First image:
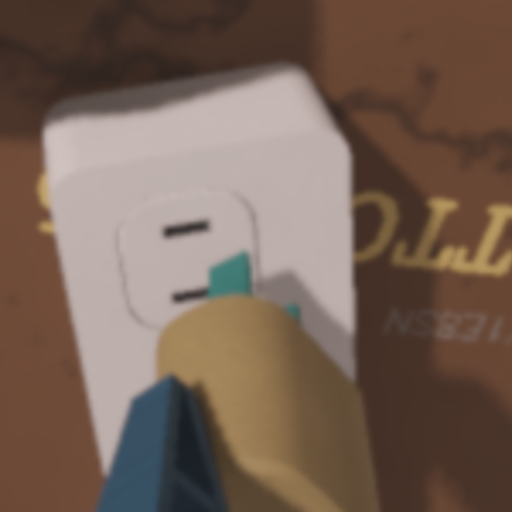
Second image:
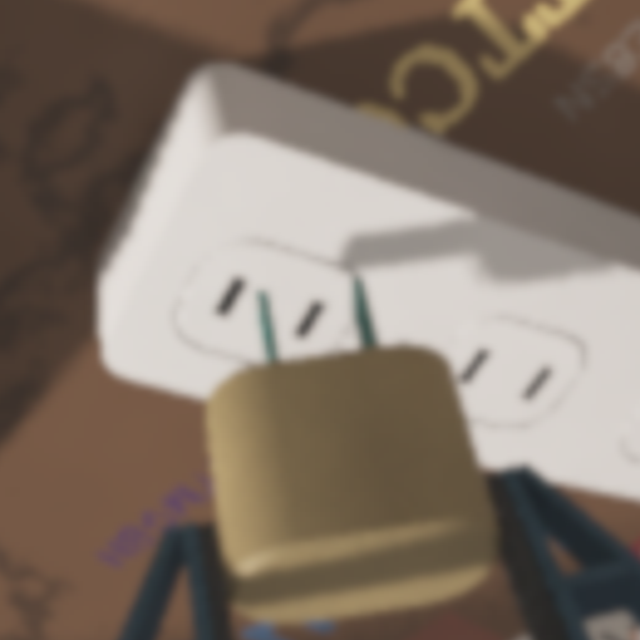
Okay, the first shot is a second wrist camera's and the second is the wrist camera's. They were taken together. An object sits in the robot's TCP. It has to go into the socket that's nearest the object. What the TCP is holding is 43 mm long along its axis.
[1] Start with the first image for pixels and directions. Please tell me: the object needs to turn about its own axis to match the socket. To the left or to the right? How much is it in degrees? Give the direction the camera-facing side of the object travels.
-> 31 deg right
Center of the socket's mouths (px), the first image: (190, 262)
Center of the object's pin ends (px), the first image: (254, 286)
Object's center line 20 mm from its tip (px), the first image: (261, 393)
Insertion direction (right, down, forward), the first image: [-0.10, -0.51, 0.85]
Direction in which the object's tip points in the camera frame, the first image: [0.06, -0.59, 0.81]
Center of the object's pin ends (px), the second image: (309, 297)
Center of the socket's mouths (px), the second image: (270, 308)
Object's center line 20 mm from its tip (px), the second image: (334, 418)
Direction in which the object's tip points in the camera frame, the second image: [-0.09, -0.67, 0.74]
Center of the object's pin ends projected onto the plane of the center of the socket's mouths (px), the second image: (300, 266)
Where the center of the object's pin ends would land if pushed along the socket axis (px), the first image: (244, 256)
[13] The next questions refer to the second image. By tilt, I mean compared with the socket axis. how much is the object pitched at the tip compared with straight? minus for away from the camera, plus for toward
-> +10°
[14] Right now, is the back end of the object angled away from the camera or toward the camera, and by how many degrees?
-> Away from the camera, 10 degrees
